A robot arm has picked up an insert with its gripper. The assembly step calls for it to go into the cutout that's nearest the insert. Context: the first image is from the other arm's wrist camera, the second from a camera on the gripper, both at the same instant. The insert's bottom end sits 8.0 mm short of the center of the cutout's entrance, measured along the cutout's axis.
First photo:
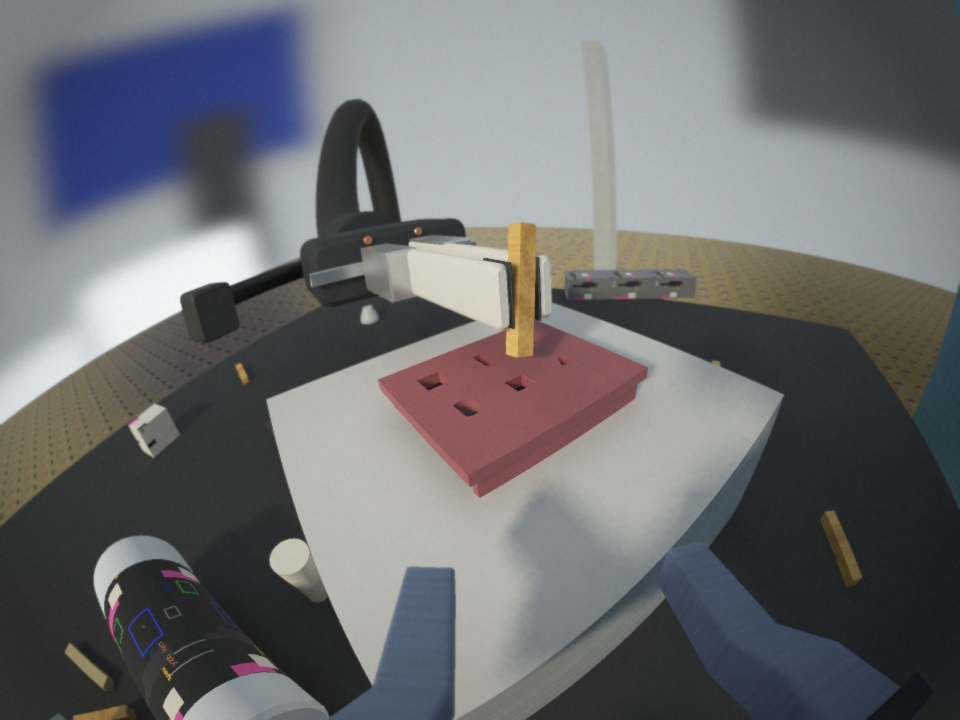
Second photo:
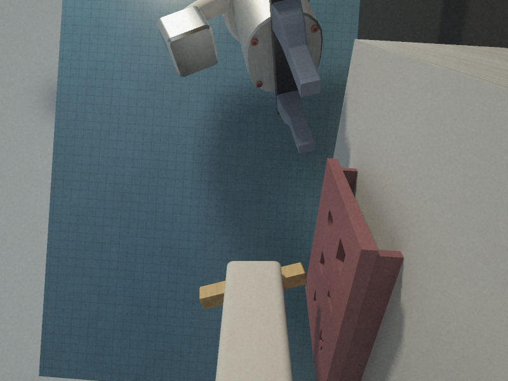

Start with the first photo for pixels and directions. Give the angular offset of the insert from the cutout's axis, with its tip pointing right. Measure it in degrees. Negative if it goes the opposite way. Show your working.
Tip at (519, 355)
30 mm back along its center line: (521, 273)
If it were straight, that would be at (514, 276)
The difference has a component of 7.6 px right
At about 2.9 px/mm, that's 7.6 / 2.9 = 2.6 mm
Its tail end leans asin(2.6 / 30) = 5° that way, so its tip points left
=> -5

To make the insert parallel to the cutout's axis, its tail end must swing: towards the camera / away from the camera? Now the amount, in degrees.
17° towards

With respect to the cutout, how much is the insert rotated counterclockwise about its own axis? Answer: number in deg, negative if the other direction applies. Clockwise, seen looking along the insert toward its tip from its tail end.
-2

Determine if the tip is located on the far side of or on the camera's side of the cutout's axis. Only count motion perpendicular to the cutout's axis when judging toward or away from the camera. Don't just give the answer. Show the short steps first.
The first photo: tip at (519, 355), cutout at (520, 382)
The second photo: tip at (304, 272), cutout at (321, 262)
Let g be the gap along the axis, d the offset away from the first photo's camera, and s the offset to the right in the first photo
s ≈ 0.2 mm
In the first photo it looks 9.7 mm out along the axis: 0.85 g + 0.53 d = 9.7
In the second photo it looks 5.4 mm across the axis (down is positive): 0.98 d + 0.2 s = 5.4
Solving: g = 8.0 mm, d = 5.5 mm
=> Far side
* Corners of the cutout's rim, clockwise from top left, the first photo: (504, 382), (521, 374), (535, 382), (518, 391)
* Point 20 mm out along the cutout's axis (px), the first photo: (517, 332)
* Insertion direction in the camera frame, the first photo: [0.10, 0.88, 0.47]
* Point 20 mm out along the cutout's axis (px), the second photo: (278, 259)
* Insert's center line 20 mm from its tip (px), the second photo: (261, 283)
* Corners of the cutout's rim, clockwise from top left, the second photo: (322, 249), (324, 261), (321, 274), (319, 262)
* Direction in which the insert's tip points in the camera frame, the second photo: [0.97, -0.24, 0.01]
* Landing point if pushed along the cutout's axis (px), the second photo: (322, 274)
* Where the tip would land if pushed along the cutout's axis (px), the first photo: (520, 374)
